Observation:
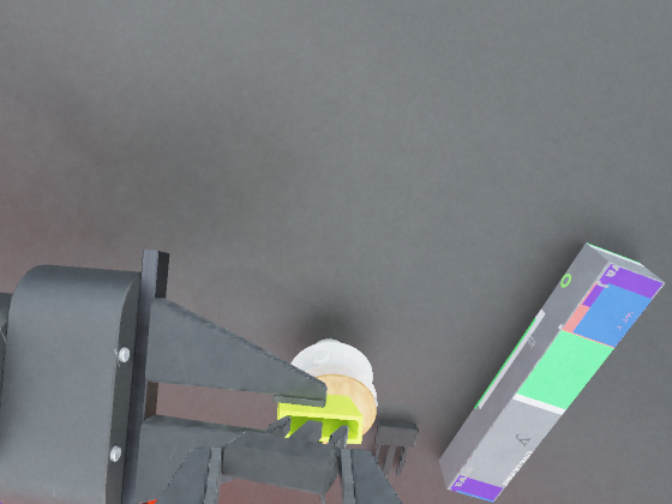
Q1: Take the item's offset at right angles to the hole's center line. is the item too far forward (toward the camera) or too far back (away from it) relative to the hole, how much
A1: too far forward, 1.3 mm
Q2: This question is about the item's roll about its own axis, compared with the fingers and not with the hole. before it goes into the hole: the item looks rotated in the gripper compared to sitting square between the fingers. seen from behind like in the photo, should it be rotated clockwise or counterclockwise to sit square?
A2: counterclockwise
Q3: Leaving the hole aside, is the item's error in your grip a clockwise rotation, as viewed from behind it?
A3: Yes
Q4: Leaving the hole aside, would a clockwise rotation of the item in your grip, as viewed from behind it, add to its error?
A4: Yes
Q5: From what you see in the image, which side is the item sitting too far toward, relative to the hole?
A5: The left
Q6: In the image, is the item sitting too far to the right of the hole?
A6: No
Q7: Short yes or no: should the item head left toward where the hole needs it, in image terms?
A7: No
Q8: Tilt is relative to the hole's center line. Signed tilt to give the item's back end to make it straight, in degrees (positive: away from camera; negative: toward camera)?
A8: +7.2°
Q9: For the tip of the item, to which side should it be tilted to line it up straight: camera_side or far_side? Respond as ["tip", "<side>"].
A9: ["tip", "camera_side"]
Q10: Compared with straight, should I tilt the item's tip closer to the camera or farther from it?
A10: Closer to the camera.
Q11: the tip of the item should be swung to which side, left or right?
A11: left
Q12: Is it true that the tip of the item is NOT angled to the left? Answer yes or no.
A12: yes
